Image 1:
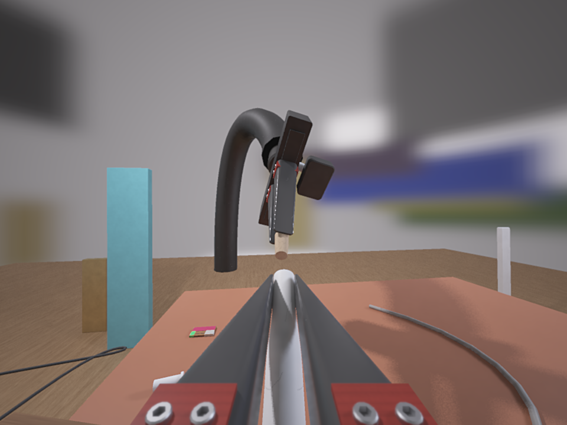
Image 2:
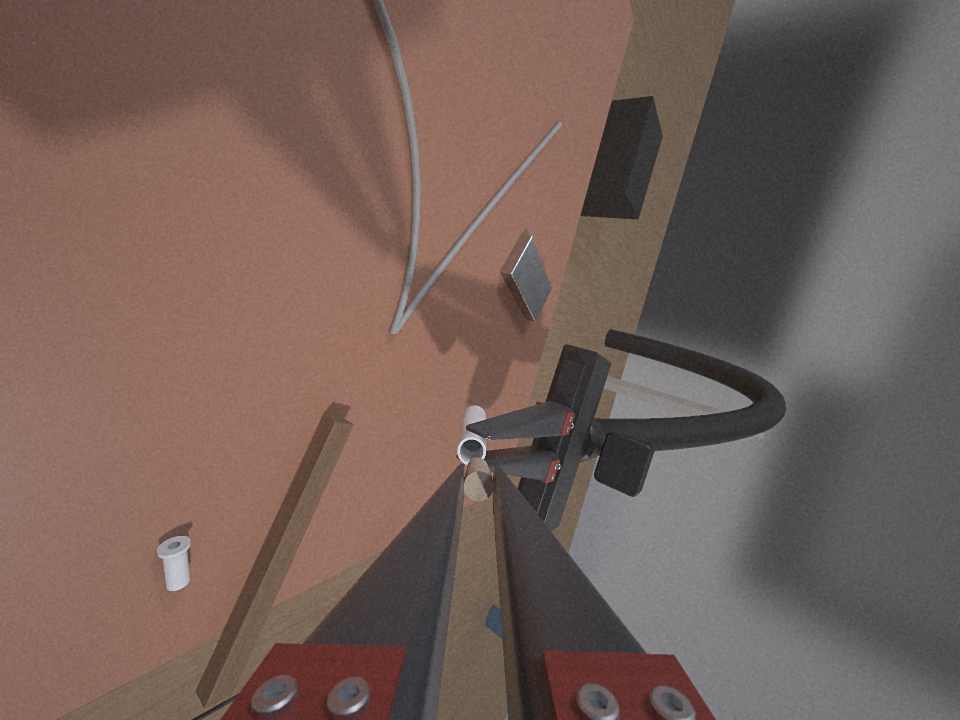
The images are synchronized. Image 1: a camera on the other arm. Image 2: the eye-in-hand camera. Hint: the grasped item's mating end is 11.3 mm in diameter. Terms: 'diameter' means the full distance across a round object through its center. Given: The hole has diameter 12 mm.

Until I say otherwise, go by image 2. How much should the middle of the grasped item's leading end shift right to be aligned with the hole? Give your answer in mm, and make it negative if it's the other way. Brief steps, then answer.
Leading end at (477, 467), hole at (471, 451)
Gap along the axis ≈ 17.3 mm
Pushed straight in, it lands at (477, 457)
Its miss has a component of 6.2 px right
Scale that way ≈ 1.98 px/mm
Offset = 6.2 / 1.98 = 3.1 mm
So: -3.1
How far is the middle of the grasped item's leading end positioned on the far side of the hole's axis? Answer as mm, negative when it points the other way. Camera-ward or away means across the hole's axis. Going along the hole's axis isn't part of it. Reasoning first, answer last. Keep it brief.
Image 2: leading end at (477, 467), hole at (471, 451)
Image 1: leading end at (281, 255), hole at (283, 276)
Let g be the gap along the axis, d the offset away from image 2's camera, and s the offset to the right in image 2
s ≈ 3.2 mm
In image 2 it looks 7.1 mm out along the axis: 0.25 g + 0.97 d - 0.03 s = 7.1
In image 1 it looks 15.6 mm out along the axis: 0.76 g + 0.17 d + 0.63 s = 15.6
Solving: g = 17.2 mm, d = 3.0 mm
So: +3.0
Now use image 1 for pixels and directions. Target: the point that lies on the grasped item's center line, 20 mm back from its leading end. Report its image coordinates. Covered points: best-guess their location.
(281, 238)
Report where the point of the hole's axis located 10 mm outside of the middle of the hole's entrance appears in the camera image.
(283, 266)
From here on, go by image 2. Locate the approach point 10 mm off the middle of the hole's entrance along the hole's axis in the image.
(471, 456)
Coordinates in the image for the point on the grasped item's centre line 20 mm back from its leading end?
(478, 483)
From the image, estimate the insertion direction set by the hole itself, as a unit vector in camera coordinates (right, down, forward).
[0.00, 0.00, 1.00]
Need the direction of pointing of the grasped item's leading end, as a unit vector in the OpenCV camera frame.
[-0.03, 0.00, 1.00]
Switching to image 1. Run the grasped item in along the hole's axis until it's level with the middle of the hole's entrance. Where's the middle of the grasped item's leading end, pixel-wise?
(281, 272)
